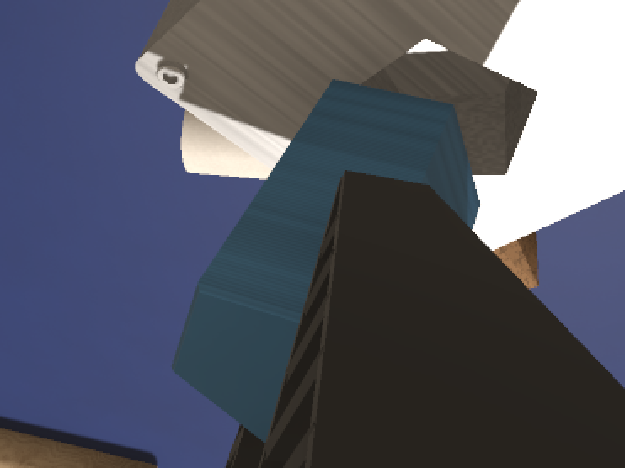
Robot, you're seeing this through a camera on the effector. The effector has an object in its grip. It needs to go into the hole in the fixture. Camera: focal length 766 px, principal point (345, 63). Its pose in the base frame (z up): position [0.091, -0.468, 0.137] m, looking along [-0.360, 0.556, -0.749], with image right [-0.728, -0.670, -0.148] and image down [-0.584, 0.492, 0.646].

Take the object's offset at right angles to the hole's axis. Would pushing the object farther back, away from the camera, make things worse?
Yes
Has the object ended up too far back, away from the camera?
Yes
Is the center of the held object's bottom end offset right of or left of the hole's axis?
Left
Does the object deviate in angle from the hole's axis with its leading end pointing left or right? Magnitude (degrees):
Right, 11.6°
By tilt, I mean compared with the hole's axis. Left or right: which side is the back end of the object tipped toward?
Left
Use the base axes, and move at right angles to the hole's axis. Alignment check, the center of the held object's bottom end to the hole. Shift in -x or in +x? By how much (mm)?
-x, 2.7 mm
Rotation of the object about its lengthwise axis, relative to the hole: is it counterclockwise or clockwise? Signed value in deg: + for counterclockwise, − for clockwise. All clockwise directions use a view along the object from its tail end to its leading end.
+26.2
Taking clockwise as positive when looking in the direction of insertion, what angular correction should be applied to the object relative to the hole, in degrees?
26.2°
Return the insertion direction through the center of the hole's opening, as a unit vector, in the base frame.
[0.00, 0.00, -1.00]
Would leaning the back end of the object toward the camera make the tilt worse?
Yes
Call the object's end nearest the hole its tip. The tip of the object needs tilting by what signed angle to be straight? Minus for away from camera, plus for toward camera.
+7.0°
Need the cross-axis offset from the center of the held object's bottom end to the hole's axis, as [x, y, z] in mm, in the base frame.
[-2.7, -7.7, 0.0]
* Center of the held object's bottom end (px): (390, 155)
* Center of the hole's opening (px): (438, 119)
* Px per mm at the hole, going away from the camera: 4.4
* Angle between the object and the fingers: 22.6°
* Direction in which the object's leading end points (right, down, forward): [0.34, -0.52, 0.79]
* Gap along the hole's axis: 5.4 mm
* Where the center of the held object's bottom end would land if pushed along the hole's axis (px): (393, 131)
